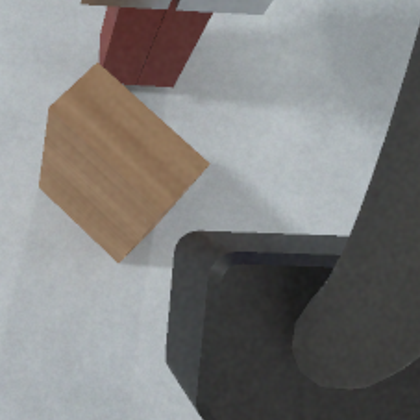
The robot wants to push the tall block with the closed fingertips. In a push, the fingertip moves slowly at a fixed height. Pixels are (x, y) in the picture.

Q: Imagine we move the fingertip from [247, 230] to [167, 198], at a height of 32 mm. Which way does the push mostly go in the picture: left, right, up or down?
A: left

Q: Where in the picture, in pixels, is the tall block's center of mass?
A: [109, 177]

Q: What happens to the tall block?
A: It slides along with almost no turn.
